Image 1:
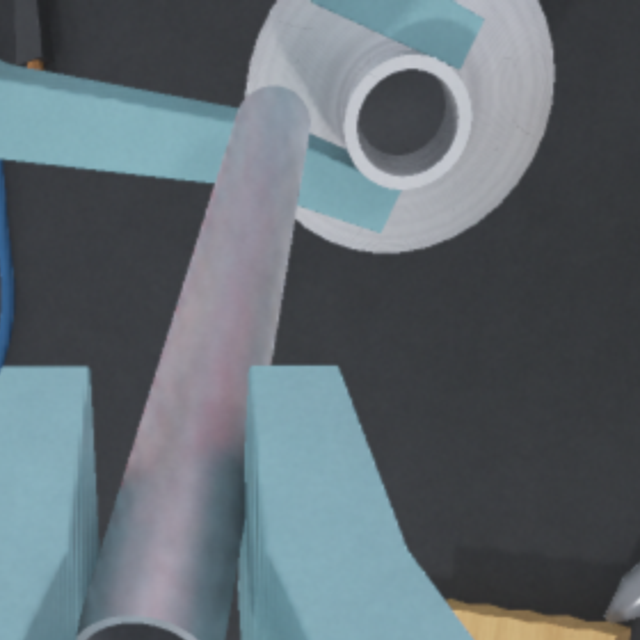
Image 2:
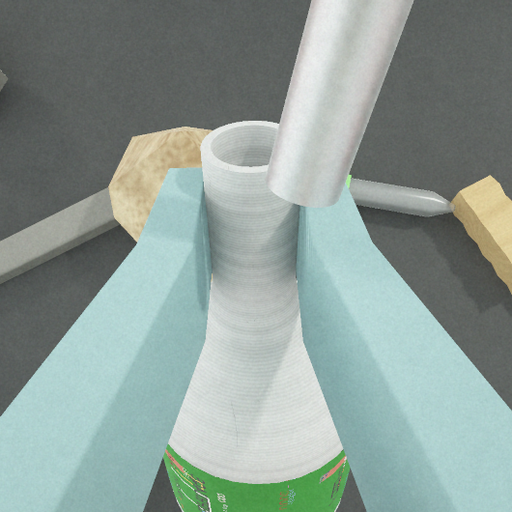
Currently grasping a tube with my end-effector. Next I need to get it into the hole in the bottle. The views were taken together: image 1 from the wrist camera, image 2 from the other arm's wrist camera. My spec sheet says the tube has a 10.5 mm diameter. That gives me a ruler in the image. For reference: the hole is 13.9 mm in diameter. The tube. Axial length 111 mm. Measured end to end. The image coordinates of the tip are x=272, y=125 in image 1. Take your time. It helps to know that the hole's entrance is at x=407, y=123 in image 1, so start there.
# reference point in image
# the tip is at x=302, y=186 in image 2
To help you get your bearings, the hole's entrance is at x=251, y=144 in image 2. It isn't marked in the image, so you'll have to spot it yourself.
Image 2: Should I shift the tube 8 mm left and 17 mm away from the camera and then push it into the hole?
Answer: Not yet. Tilt the tube's back end 13° left and 6° towards the camera, pivoting on its tip. Then make that move, and guide it straight in.
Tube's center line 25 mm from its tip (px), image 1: x=256, y=193
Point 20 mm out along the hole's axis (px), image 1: x=412, y=136
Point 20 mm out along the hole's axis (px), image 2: x=249, y=17
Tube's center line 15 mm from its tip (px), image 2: x=337, y=77
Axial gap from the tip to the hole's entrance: 3 mm
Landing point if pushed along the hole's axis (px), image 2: x=301, y=204
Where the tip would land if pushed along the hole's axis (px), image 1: x=274, y=123
